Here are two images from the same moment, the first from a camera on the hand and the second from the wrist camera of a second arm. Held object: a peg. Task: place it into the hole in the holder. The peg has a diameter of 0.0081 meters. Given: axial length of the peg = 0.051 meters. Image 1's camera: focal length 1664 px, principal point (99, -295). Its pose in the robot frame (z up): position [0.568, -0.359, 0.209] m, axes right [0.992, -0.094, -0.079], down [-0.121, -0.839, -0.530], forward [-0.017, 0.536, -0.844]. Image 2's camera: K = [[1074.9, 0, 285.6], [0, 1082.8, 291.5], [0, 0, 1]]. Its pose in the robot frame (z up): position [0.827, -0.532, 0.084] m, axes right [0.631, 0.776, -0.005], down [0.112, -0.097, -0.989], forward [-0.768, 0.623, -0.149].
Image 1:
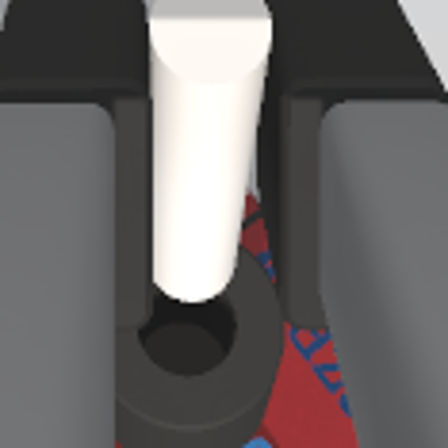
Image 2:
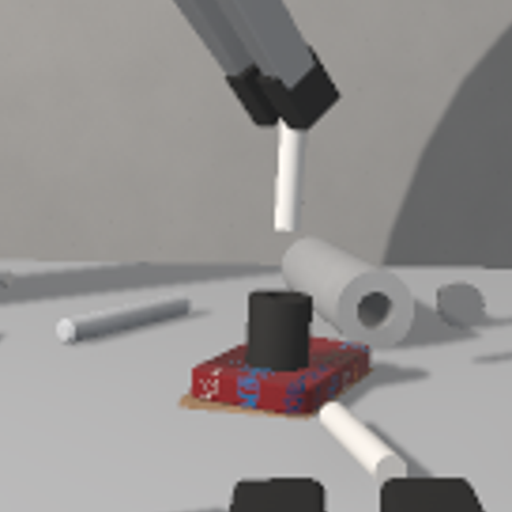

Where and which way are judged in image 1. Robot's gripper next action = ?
It's lined up and straight, so guide it straight in.

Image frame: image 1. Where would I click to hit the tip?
(191, 256)

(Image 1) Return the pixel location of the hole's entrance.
(186, 323)

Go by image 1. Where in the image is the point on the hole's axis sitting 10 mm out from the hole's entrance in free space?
(189, 296)

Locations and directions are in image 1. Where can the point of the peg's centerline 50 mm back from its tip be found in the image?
(209, 35)

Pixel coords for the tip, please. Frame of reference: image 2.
(287, 228)

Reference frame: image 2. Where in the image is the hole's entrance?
(281, 295)

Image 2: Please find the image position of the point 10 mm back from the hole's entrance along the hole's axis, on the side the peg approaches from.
(283, 263)

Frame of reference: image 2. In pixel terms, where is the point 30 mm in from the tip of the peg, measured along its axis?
(293, 131)

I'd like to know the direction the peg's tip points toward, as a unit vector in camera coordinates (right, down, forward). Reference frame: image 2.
[-0.07, 0.98, 0.17]

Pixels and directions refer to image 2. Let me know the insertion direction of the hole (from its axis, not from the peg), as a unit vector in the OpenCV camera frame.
[-0.07, 0.98, 0.17]

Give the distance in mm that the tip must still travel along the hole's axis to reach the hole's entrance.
20.9 mm

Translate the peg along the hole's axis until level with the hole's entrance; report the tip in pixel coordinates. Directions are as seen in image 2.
(282, 295)

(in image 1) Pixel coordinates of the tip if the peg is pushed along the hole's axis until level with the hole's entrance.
(185, 316)
